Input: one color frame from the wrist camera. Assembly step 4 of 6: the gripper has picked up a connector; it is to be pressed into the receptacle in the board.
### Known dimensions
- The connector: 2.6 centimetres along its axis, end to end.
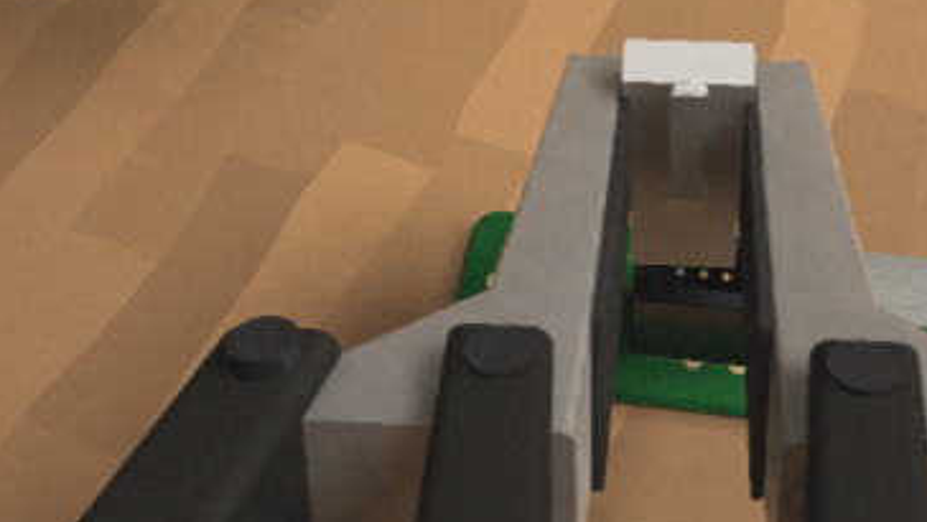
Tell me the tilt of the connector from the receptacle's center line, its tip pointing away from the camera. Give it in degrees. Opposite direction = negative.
-6

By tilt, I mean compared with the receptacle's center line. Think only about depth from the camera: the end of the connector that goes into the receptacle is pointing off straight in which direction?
Toward the camera

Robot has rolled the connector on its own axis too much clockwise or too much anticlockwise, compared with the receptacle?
anticlockwise

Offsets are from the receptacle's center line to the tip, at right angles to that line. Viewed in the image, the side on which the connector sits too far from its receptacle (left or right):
Left

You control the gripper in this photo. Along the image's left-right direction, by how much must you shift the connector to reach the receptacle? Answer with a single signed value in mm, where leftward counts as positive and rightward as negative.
-2.3 mm

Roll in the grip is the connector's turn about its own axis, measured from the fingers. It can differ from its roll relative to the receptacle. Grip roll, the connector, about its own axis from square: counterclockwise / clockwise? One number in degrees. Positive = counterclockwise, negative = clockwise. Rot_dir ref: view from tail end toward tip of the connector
0

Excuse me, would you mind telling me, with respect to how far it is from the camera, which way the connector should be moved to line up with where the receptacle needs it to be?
Farther from the camera

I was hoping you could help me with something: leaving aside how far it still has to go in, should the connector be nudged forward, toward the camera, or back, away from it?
back

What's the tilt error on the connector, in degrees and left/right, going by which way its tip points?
2° right
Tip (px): [683, 247]
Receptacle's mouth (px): [704, 266]
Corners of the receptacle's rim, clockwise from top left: [656, 239], [756, 250], [753, 295], [650, 283]
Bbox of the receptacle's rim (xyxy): [650, 239, 756, 295]
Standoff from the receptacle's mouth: 4.9 mm
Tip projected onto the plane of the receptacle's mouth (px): [681, 273]
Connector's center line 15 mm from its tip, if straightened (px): [690, 161]
